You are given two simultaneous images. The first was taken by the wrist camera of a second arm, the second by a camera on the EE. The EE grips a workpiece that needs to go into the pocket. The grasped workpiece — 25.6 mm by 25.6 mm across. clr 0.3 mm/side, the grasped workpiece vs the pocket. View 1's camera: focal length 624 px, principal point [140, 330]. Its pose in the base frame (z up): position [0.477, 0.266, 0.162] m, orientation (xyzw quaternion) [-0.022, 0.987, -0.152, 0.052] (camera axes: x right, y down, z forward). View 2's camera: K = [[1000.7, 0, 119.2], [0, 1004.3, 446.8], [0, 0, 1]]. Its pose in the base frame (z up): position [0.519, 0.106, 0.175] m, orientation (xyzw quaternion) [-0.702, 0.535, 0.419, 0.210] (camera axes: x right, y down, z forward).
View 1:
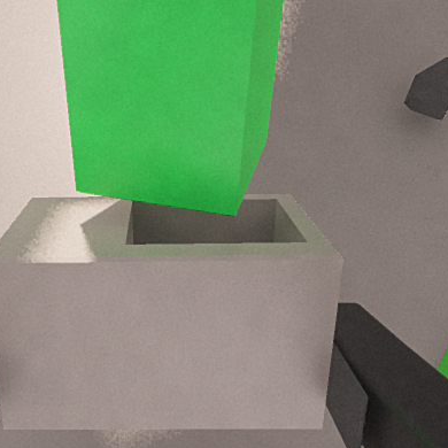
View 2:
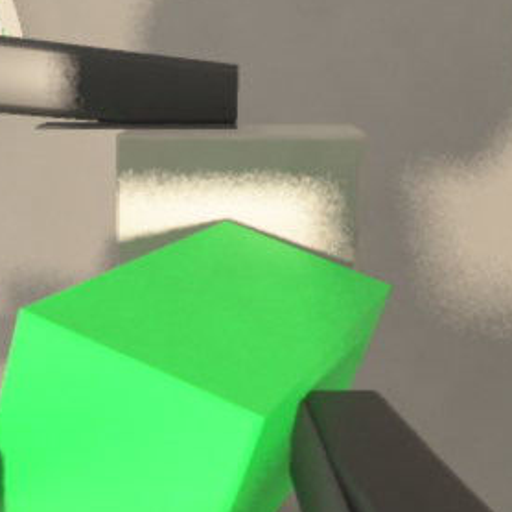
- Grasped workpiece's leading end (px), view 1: [176, 167]
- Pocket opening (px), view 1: [209, 219]
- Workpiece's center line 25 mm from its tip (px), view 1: [179, 5]
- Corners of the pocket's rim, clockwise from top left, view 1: [132, 200], [276, 198], [307, 242], [125, 244]
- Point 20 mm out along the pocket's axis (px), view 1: [212, 88]
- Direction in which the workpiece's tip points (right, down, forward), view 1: [0.02, 0.74, 0.68]
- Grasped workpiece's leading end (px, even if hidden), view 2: [277, 332]
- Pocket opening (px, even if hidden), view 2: [236, 353]
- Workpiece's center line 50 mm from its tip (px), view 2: [144, 443]
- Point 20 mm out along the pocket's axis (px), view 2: [233, 391]
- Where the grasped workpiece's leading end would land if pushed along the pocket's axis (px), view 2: [277, 321]
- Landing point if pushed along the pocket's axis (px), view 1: [176, 210]
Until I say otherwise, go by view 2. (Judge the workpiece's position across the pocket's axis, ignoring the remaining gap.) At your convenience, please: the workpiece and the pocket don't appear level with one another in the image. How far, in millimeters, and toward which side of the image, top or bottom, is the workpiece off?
Toward the top, 5.3 mm
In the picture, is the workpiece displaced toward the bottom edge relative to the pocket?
No
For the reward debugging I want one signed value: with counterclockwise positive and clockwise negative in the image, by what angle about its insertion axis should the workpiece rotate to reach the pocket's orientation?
17°
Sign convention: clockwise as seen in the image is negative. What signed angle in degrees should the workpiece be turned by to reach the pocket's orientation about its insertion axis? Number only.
17
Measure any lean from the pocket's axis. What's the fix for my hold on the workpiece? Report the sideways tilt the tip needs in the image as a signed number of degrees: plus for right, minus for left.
-17°
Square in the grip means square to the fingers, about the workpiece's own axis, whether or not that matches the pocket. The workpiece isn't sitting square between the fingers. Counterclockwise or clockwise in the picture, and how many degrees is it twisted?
Clockwise, 17°
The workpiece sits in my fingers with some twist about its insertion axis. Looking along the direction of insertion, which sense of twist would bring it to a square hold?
Counterclockwise
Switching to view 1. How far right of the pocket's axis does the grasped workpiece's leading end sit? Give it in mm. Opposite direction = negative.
-5.6
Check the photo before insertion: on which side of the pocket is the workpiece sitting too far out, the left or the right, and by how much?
The left, 5.6 mm
